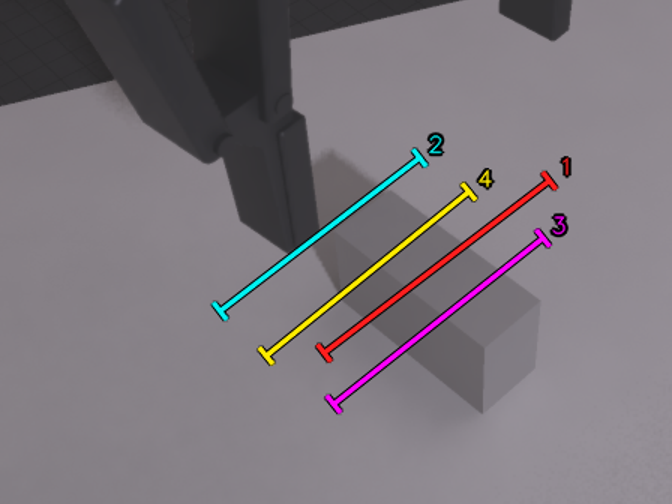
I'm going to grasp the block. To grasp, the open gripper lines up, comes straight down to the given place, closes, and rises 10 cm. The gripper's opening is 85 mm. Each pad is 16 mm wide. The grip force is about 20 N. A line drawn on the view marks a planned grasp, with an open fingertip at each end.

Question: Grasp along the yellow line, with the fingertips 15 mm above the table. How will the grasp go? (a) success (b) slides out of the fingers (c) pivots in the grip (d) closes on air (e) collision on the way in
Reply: a
